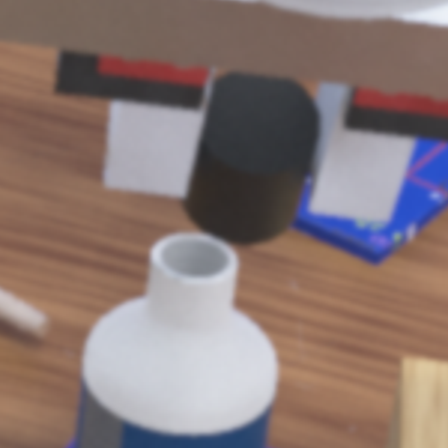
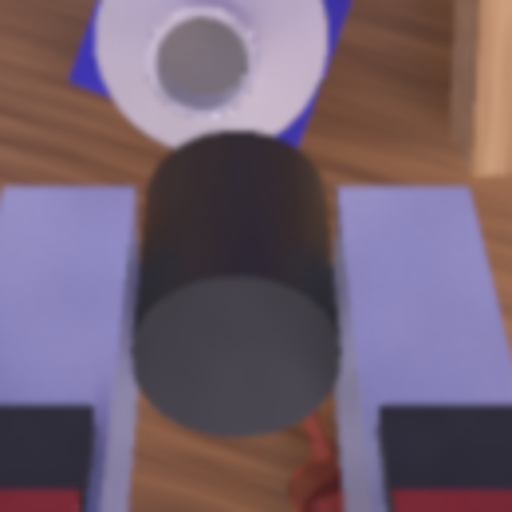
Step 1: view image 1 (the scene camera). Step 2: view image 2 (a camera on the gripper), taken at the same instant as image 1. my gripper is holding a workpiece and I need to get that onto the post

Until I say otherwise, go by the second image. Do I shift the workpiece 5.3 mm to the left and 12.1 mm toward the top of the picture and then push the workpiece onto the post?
No. Tilt the workpiece's rear end 24.3° toward the top of the picture, pivoting on its leading end. Then make that move, and guide it straight on.
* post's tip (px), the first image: (194, 257)
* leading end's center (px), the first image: (239, 194)
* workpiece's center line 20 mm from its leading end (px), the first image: (256, 130)
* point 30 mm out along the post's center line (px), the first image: (213, 114)
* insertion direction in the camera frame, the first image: [-0.10, 0.80, 0.59]
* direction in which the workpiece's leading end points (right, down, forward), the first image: [-0.12, 0.48, 0.87]
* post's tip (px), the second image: (201, 63)
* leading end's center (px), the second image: (236, 202)
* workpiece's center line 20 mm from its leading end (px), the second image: (236, 335)
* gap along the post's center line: 22.3 mm
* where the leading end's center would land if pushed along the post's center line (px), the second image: (242, 155)
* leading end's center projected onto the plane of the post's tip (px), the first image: (224, 300)
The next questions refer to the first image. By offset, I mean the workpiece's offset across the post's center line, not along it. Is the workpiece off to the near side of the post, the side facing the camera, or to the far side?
near
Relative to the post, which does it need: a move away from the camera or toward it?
away
